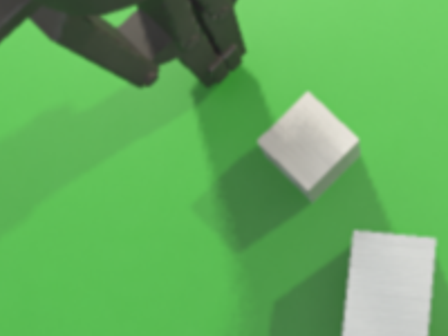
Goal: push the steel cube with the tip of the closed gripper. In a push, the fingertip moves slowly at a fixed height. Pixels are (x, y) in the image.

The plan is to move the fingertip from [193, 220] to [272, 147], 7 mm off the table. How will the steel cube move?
It slides, and turns clockwise by about 25° (seen from above).
